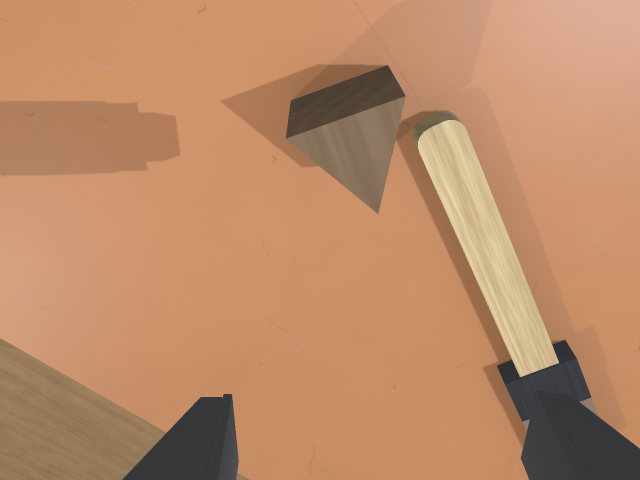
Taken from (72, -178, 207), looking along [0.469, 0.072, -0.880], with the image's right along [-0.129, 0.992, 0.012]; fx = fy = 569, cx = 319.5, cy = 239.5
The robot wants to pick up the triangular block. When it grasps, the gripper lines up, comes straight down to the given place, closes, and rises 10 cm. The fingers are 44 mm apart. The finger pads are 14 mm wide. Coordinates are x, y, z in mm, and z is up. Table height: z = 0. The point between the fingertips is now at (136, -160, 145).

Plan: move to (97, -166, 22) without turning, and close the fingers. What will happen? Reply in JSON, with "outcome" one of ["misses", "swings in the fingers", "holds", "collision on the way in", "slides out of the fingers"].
{"outcome": "misses"}
